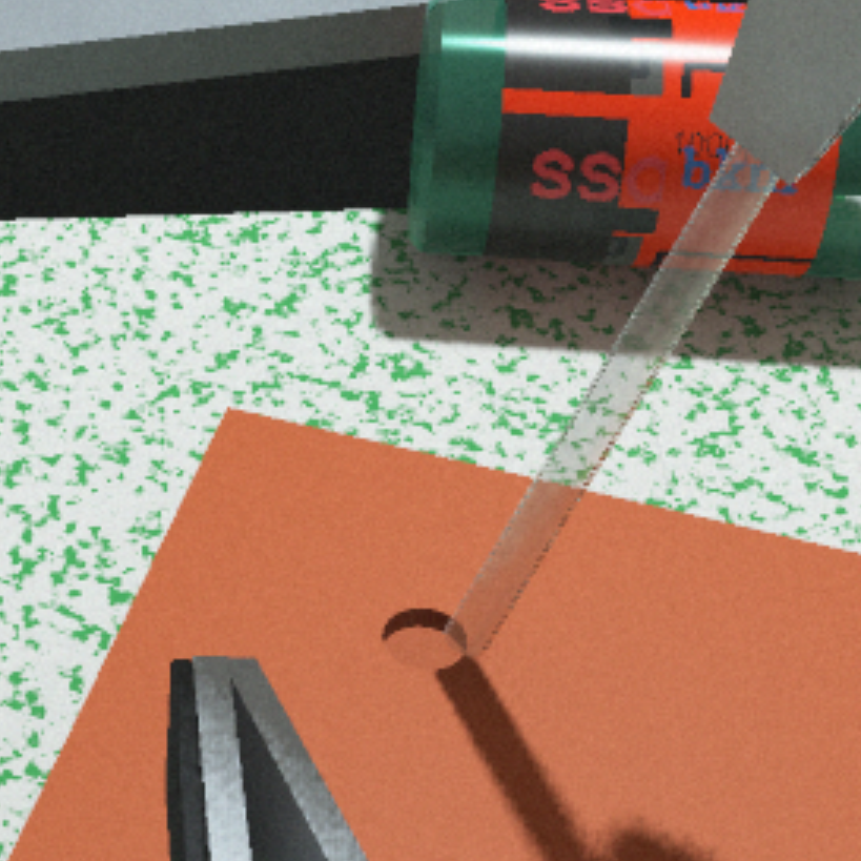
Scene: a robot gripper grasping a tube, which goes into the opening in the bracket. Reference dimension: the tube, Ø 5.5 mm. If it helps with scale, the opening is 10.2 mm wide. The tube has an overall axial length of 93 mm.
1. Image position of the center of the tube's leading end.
(465, 640)
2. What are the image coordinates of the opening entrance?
(424, 638)
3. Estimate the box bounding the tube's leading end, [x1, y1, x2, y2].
[443, 623, 486, 657]
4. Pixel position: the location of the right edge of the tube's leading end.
(486, 649)
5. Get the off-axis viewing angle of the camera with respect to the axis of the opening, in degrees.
43°
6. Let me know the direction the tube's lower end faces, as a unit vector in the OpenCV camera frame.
[-0.30, 0.72, 0.63]
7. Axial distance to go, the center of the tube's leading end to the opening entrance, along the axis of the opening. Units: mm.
3.5 mm
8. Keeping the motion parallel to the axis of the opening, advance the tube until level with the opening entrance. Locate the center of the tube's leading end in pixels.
(462, 660)
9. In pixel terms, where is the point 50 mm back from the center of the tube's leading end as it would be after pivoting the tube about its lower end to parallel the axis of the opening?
(514, 313)
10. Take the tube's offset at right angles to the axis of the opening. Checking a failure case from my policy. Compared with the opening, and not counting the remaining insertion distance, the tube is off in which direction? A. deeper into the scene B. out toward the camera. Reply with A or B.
B
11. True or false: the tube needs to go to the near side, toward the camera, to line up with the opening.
False
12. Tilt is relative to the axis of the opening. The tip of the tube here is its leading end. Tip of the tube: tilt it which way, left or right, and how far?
18° to the right
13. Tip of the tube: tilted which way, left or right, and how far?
18° to the left
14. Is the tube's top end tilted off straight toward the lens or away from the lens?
Away from the lens, 7 degrees.
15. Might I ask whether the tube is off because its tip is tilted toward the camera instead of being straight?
Yes
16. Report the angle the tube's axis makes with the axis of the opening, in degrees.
19°
